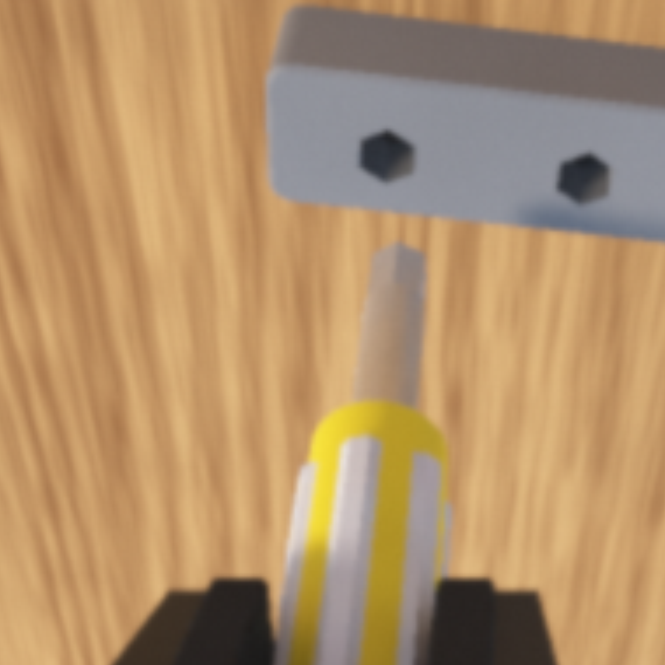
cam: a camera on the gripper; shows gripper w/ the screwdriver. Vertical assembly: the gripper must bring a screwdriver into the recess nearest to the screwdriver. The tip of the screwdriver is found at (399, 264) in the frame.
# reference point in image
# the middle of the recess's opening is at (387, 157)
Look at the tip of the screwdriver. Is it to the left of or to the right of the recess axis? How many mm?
Right, 4 mm
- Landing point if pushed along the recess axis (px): (409, 192)
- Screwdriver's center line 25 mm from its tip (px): (387, 381)
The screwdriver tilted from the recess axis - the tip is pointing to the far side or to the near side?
Far side
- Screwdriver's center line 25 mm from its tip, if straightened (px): (382, 387)
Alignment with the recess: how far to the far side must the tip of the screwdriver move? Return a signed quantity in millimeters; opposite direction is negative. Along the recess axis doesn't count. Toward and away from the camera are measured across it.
-5
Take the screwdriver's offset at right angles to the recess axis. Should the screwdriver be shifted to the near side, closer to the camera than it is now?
Yes
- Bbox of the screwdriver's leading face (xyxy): [376, 243, 422, 284]
